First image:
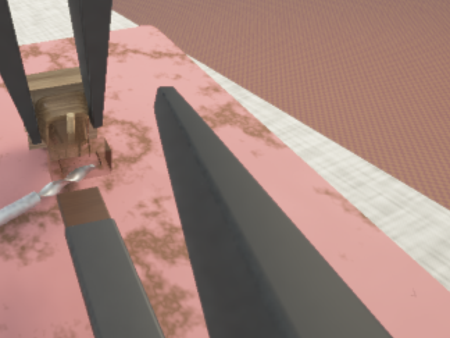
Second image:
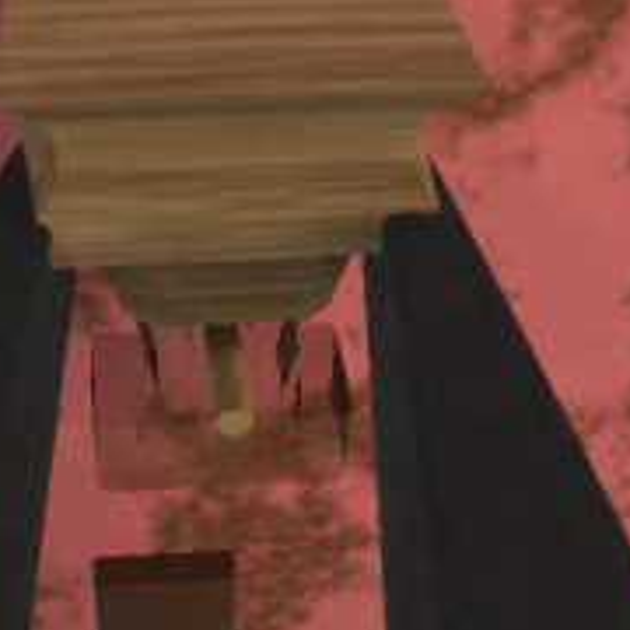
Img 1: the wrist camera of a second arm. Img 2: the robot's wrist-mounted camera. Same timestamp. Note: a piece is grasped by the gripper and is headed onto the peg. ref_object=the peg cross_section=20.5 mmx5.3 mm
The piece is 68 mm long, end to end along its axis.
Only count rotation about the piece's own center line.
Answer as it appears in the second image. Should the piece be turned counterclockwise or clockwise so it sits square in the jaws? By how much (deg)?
6° clockwise
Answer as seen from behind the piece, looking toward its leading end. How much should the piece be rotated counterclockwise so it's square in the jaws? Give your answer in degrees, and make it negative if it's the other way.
-6
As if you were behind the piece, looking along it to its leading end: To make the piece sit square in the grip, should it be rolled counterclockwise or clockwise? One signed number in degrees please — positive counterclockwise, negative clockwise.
-6
